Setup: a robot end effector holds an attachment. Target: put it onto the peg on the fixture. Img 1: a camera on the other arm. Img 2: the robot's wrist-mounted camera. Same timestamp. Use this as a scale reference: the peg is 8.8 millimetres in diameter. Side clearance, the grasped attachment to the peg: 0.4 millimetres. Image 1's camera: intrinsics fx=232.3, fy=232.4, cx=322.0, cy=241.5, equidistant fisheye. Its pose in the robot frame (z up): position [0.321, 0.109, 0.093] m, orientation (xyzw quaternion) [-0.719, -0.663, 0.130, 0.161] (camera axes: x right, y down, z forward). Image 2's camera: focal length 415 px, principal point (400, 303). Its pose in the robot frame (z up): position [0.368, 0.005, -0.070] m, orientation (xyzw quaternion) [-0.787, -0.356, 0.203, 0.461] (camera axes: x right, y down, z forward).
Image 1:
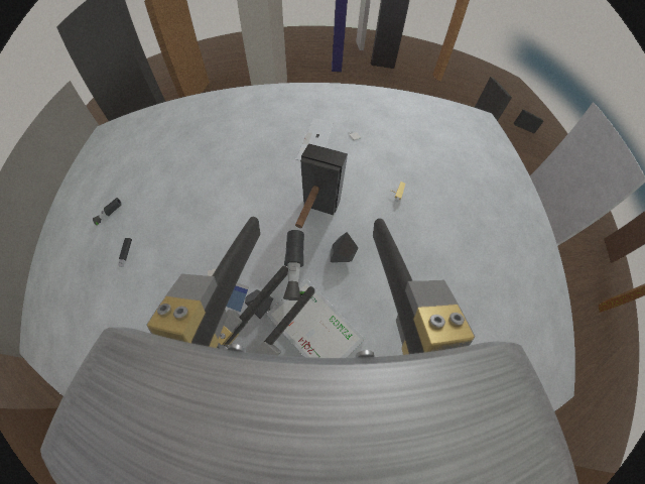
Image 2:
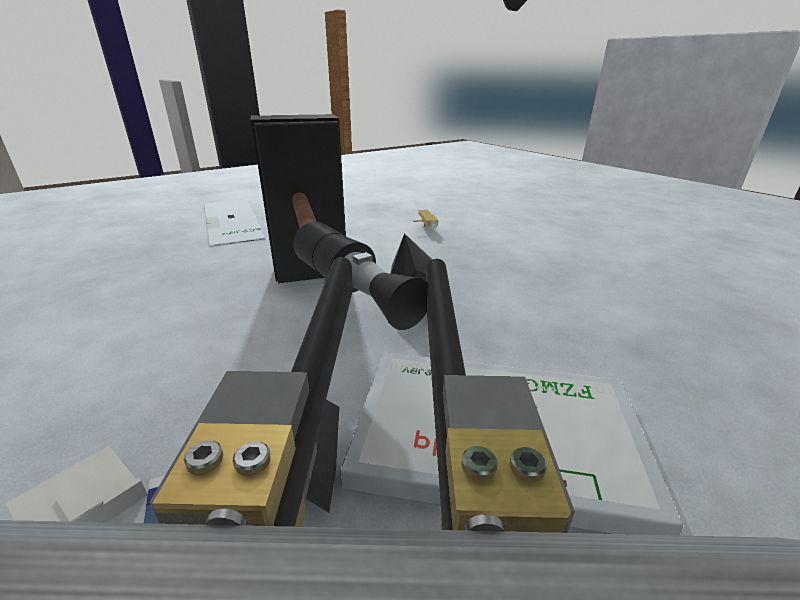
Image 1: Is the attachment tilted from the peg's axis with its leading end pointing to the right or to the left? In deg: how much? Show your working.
Leading end at (295, 233)
50 mm back along its center line: (293, 277)
If it were straight, that would be at (277, 274)
The difference has a component of 15.2 px to the right
At about 0.96 px/mm, that's 15.2 / 0.96 = 15.8 mm
Its back end leans asin(15.8 / 50) = 18° that way, so its leading end points to the left
=> Left, 18 deg
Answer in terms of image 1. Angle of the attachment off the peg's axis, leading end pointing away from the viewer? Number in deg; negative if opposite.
6
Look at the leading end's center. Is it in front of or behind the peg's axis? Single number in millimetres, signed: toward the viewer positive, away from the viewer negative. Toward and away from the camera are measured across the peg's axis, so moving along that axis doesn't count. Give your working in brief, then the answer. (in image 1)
Image 1: leading end at (295, 233), peg at (298, 226)
Image 2: leading end at (313, 241), peg at (310, 232)
Let g be the gap along the axis, d the offset away from image 1's camera, and s the offset to the right in image 1
s ≈ 0.4 mm
In image 1 it looks 8.9 mm out along the axis: 0.91 g + 0.41 d = 8.9
In image 2 it looks 4.6 mm out along the axis: 0.34 g + 0.84 d + 0.42 s = 4.6
Solving: g = 9.1 mm, d = 1.6 mm
=> -1.6
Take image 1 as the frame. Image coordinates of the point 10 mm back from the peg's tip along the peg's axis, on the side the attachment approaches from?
(295, 233)
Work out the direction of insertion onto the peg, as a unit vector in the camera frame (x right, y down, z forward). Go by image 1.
[0.33, -0.86, 0.39]
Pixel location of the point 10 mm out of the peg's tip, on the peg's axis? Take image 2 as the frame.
(313, 239)
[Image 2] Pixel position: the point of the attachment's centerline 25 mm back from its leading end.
(339, 259)
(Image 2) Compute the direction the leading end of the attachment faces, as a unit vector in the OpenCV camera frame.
[-0.59, -0.39, 0.70]
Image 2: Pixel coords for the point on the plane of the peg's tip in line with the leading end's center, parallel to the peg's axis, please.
(310, 235)
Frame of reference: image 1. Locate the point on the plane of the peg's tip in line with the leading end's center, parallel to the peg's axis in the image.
(298, 226)
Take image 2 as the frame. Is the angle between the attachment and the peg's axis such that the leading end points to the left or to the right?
Left
